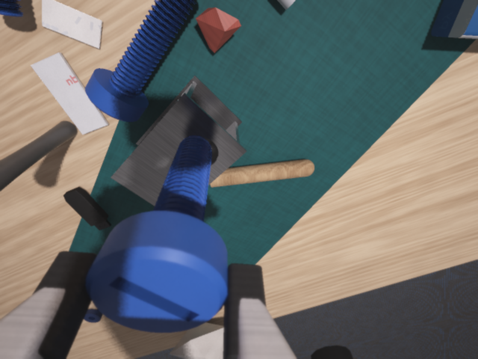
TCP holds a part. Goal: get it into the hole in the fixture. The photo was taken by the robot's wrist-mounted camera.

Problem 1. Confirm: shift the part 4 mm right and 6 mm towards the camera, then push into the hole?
Not yet. That move goes the wrong way. Move the part 4 mm right and 6 mm away from the camera. Then slide it straight in.
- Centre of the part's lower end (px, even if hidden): (195,150)
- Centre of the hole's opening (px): (201,153)
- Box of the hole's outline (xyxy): [185, 137, 218, 167]
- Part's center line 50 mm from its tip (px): (182,202)
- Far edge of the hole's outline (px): (198,167)
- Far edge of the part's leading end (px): (193,163)
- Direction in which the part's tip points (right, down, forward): [-0.04, -0.54, 0.84]
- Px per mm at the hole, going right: 1.6
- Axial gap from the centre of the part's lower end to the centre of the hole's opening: 11 mm
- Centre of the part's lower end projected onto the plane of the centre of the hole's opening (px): (197,142)
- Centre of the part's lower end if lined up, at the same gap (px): (200,160)
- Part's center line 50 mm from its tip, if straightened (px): (183,203)
